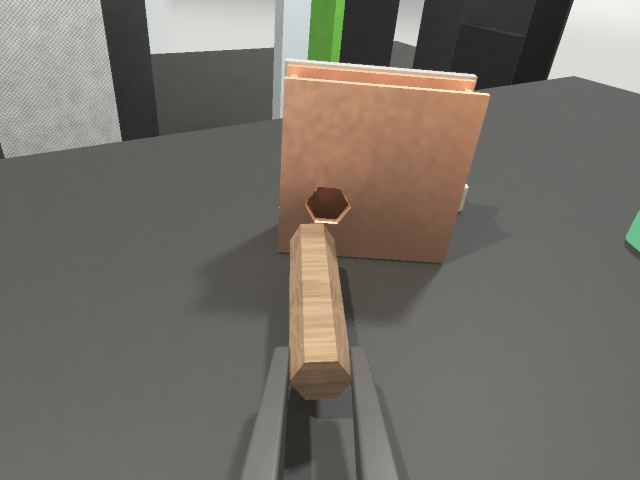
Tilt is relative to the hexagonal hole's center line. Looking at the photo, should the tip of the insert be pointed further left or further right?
It should be pointed further right.

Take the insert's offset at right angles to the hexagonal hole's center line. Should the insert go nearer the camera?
Yes

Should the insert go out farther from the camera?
No

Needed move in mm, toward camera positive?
8.2 mm

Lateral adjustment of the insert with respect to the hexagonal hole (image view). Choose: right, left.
Right

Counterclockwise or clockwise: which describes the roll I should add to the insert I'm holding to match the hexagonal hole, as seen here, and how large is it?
Clockwise, 5°.

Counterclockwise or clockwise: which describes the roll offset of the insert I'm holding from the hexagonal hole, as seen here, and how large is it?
Counterclockwise, 5°.

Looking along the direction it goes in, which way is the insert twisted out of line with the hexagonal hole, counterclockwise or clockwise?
It's twisted 5° counterclockwise out of line.
